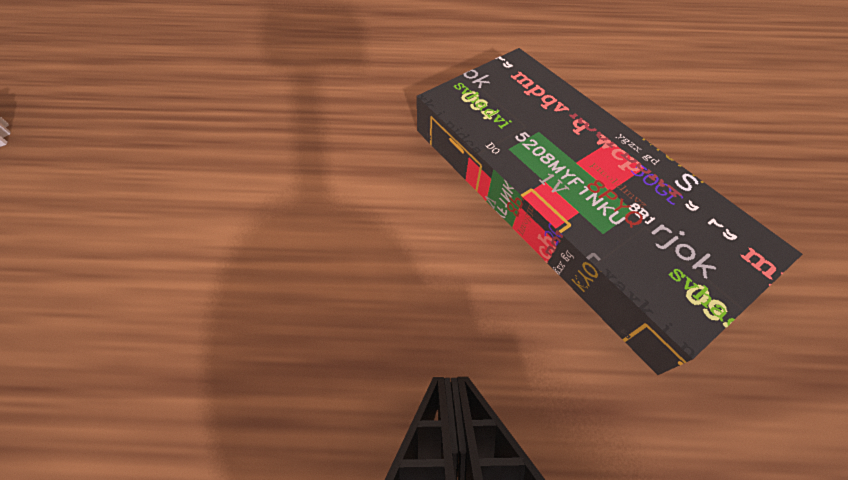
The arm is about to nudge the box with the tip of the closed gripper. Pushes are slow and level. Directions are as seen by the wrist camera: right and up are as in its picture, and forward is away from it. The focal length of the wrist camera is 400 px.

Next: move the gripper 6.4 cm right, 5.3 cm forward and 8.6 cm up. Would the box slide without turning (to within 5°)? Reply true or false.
true

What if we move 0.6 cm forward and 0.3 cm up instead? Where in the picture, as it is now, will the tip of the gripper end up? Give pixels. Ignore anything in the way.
(449, 376)

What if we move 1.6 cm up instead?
(451, 343)
